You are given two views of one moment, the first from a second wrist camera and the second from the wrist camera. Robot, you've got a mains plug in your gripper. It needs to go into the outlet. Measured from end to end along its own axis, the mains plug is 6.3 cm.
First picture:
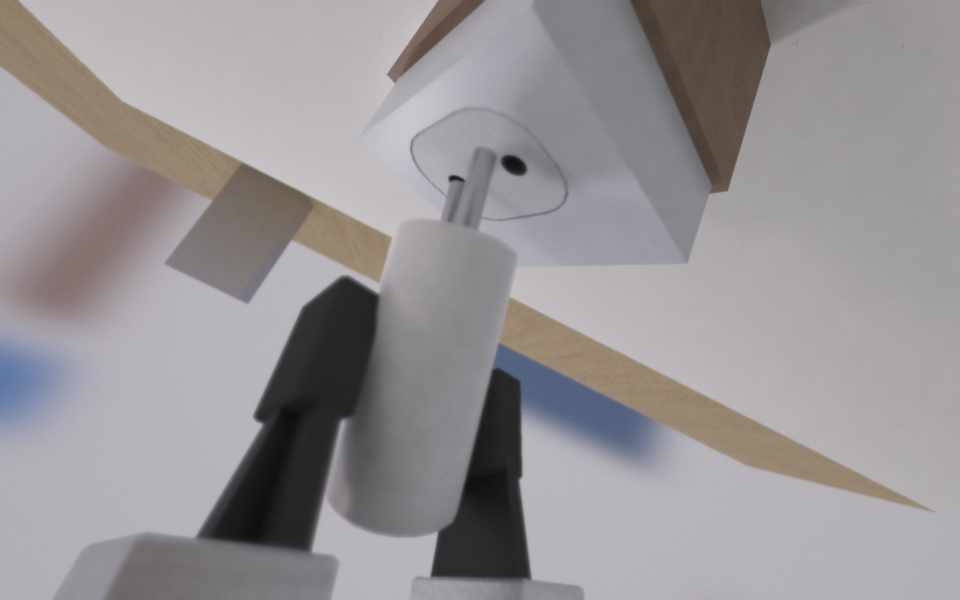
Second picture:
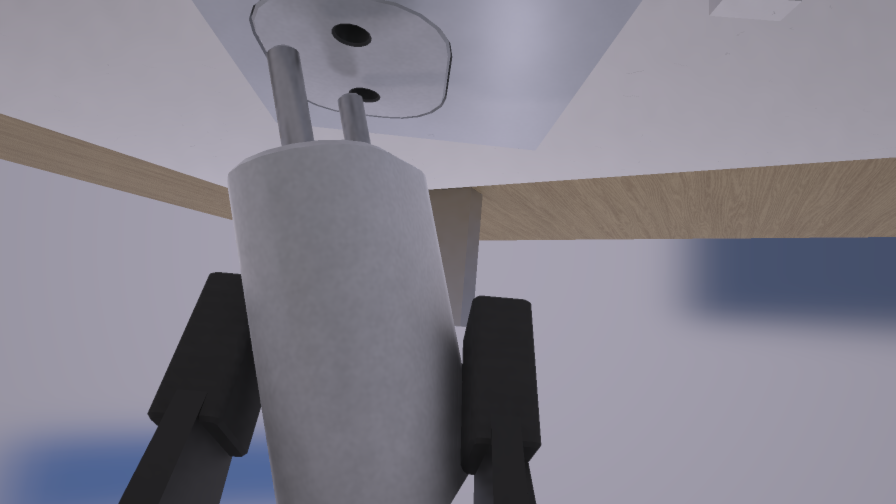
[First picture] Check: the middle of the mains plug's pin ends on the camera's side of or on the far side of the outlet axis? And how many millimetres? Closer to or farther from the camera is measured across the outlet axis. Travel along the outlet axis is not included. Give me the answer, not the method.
Camera's side, 6 mm
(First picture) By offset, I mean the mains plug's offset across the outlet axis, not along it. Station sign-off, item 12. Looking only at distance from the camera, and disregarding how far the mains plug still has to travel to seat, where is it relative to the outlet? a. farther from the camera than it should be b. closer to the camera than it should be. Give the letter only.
b
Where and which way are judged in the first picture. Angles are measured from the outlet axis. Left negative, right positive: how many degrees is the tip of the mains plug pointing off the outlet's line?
-13°
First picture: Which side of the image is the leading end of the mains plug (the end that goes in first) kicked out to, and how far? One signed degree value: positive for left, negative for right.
13°
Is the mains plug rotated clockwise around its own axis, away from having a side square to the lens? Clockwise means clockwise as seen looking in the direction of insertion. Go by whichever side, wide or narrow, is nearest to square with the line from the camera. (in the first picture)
Yes
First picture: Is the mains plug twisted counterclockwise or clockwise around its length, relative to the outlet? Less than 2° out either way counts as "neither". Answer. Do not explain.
Counterclockwise
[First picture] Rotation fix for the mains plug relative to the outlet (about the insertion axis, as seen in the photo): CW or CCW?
CW
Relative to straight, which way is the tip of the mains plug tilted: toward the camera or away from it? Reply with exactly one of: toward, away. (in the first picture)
toward
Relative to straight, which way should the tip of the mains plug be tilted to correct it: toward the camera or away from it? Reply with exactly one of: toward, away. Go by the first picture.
away
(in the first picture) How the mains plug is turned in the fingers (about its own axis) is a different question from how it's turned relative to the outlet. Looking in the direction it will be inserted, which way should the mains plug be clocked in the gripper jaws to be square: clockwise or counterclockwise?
Clockwise
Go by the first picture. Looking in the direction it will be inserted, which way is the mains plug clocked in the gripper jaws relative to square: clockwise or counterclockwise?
Counterclockwise
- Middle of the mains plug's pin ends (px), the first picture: [471, 169]
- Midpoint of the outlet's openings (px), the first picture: [484, 175]
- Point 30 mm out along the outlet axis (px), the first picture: [421, 291]
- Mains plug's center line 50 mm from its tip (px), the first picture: [407, 413]
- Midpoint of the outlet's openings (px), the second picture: [358, 68]
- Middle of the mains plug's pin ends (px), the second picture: [320, 76]
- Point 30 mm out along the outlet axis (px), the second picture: [336, 246]
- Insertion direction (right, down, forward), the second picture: [0.09, -0.98, 0.16]
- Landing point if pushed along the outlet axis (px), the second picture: [323, 52]
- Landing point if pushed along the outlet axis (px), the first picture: [479, 154]
